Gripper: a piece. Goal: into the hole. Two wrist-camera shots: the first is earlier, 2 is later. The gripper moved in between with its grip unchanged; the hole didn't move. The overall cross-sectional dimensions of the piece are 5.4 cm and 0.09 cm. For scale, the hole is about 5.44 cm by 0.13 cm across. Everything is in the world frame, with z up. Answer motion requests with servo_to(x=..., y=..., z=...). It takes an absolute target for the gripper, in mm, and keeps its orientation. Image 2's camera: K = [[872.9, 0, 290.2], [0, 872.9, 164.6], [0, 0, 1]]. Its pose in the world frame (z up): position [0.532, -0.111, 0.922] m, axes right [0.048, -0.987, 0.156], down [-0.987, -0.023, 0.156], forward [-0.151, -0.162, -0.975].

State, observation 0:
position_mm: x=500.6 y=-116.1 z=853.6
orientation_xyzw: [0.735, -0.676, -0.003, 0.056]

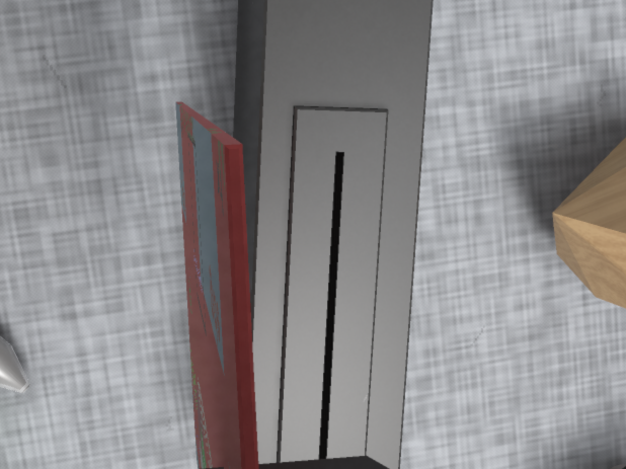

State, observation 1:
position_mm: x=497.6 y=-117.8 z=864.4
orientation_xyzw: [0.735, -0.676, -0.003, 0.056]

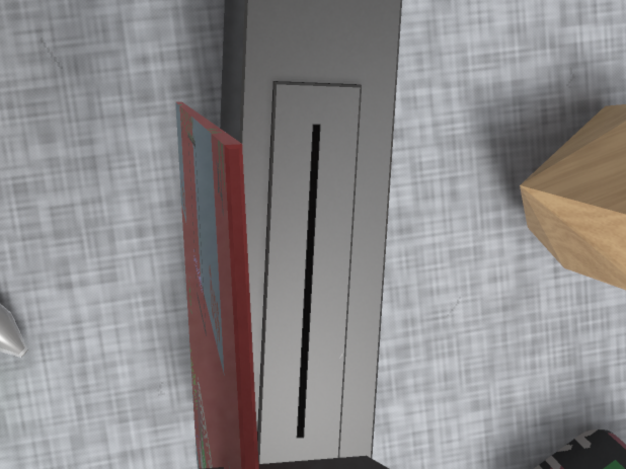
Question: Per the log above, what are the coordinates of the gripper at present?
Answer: x=497.6 y=-117.8 z=864.4
